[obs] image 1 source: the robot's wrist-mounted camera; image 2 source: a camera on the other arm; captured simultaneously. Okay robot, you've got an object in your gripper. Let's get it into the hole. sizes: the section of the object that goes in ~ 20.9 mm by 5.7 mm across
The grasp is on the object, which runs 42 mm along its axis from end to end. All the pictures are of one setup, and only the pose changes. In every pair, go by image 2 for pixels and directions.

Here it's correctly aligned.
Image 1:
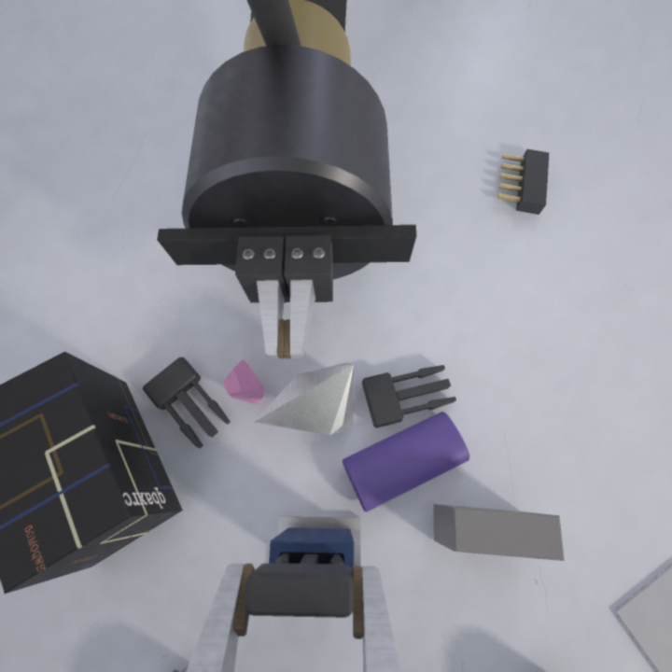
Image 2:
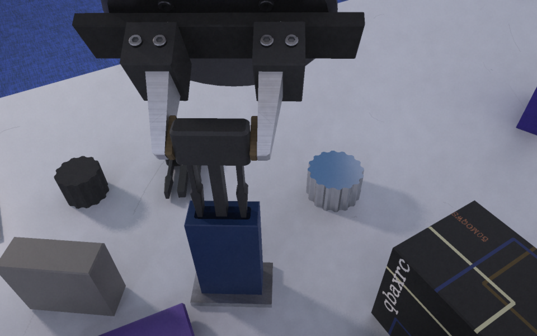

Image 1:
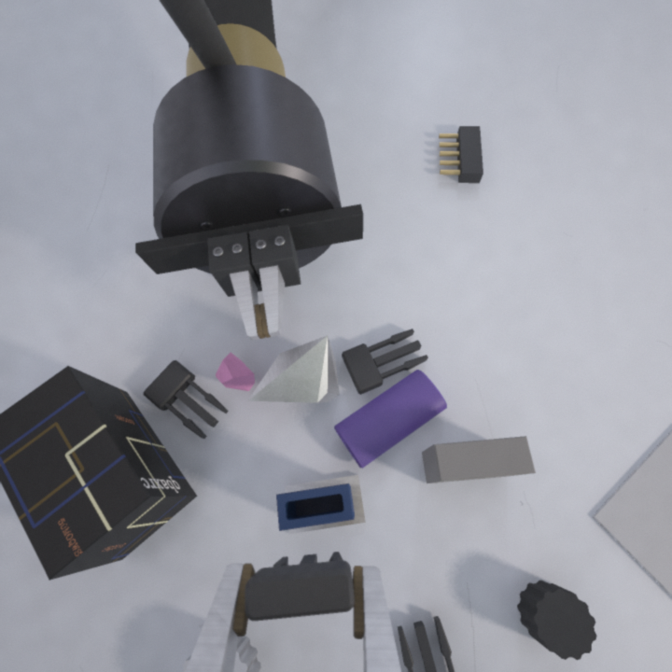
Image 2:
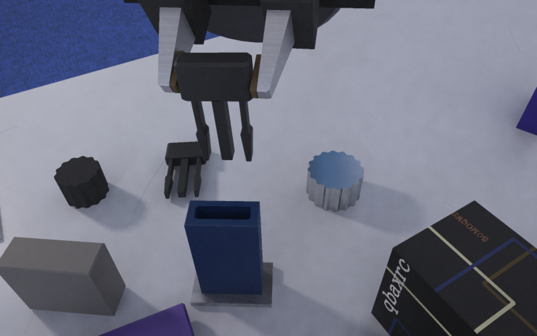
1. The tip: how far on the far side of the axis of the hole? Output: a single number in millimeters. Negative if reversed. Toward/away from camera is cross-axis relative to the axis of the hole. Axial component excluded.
15.9

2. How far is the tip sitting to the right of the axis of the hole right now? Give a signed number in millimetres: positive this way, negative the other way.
5.1

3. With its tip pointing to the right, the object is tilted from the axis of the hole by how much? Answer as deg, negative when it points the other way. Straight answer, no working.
2
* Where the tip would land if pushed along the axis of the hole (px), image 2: [231, 181]
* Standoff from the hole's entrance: 14.4 mm

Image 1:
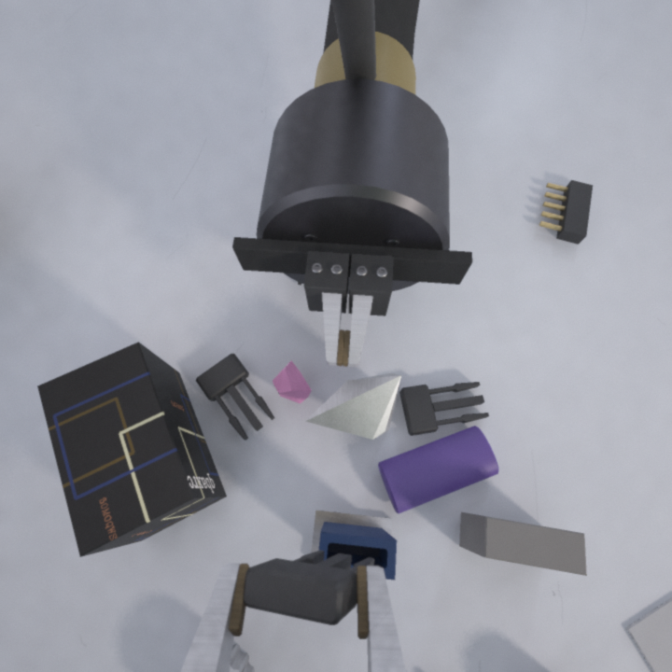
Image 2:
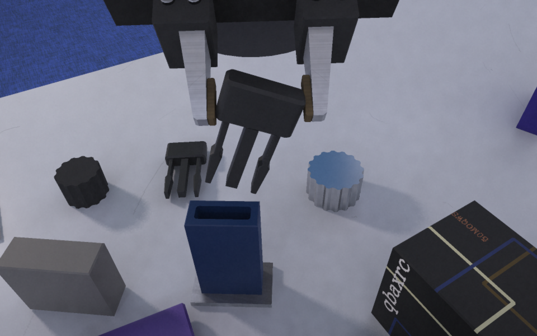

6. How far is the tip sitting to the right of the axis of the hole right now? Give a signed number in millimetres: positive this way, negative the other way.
4.7

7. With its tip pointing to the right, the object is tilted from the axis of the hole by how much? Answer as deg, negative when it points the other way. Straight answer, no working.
-19
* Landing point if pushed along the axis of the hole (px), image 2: [234, 211]
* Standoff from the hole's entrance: 16.1 mm

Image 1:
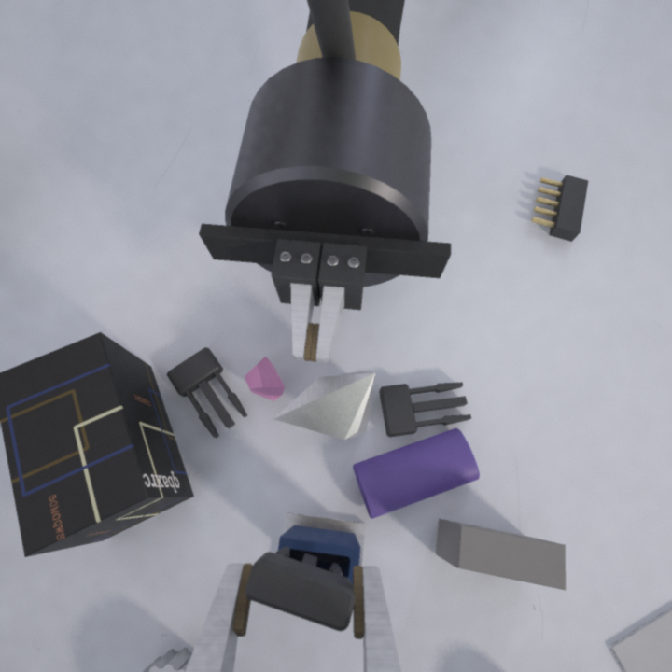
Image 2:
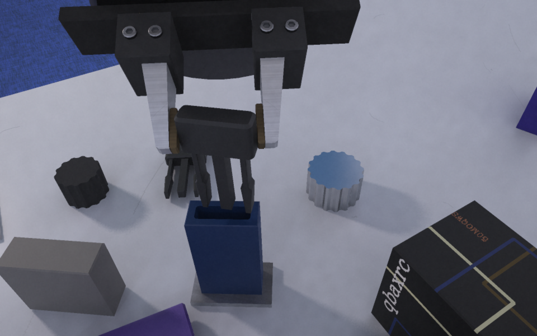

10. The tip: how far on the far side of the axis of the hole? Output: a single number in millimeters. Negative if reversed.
-0.5

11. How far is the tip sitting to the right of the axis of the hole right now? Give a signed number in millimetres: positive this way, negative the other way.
2.6

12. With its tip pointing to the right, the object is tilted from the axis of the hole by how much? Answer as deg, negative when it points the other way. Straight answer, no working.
1
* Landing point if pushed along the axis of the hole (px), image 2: [229, 212]
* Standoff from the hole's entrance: 4.9 mm
